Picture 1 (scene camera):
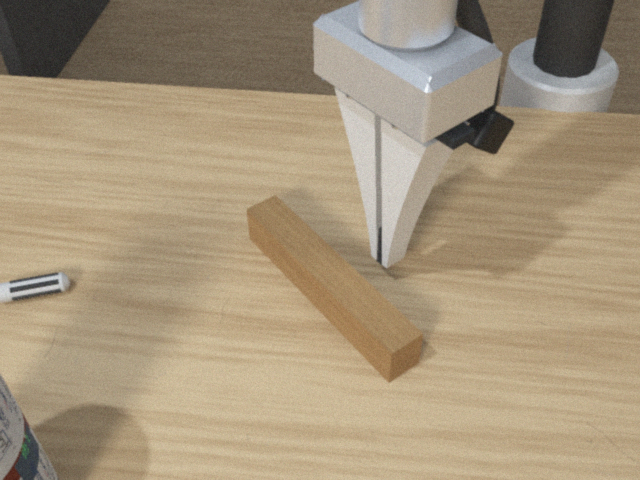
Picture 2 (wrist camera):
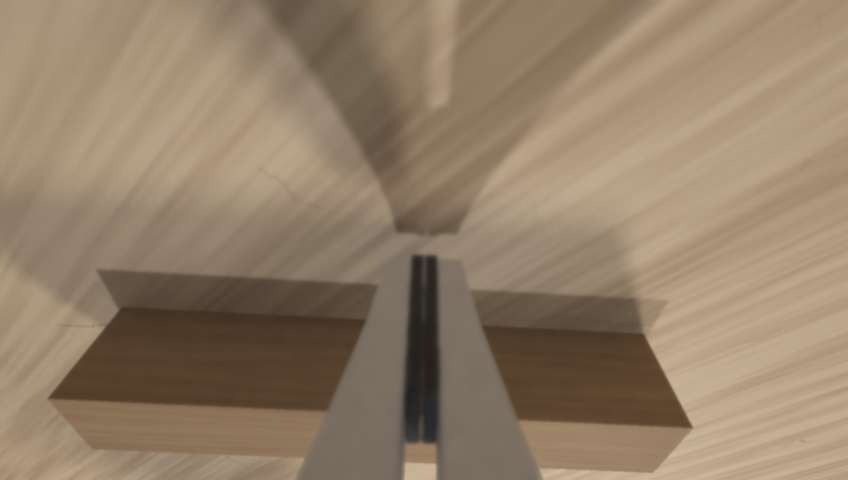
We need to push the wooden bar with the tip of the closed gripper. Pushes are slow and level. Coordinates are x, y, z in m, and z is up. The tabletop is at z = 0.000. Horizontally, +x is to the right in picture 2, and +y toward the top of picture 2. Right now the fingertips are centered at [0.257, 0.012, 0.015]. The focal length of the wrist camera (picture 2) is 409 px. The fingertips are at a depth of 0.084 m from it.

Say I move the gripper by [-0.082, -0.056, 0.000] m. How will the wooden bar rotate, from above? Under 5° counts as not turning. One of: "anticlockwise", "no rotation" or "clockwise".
anticlockwise

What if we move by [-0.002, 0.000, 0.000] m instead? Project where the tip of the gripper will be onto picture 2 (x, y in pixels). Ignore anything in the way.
[415, 281]
